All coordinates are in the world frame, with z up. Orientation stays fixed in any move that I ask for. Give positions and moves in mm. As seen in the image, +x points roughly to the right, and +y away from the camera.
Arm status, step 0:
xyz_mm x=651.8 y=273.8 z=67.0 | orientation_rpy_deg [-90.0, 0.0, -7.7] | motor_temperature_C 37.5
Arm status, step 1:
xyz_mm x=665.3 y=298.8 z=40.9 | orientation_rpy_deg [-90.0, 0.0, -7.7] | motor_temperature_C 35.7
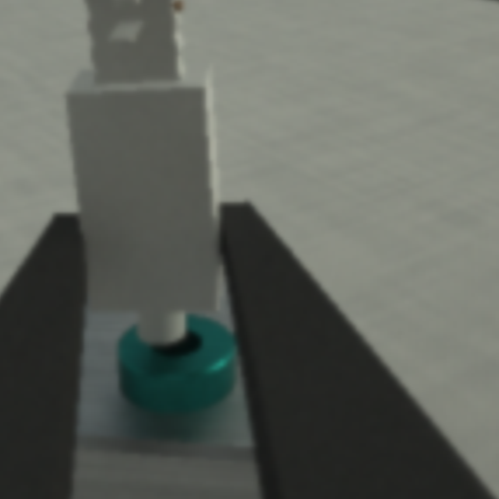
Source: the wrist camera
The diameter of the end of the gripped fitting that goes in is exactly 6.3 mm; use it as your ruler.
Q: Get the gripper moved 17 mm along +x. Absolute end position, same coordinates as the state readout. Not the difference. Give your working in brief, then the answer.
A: Now at x=665.3 y=298.8 z=40.9
Move by x=17.0 y=0.0 z=0.0
x: 665.3 + 17.0 = 682.3
y: 298.8 + 0.0 = 298.8
z: 40.9 + 0.0 = 40.9
Final answer: x=682.3 y=298.8 z=40.9
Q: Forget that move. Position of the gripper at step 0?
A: x=651.8 y=273.8 z=67.0
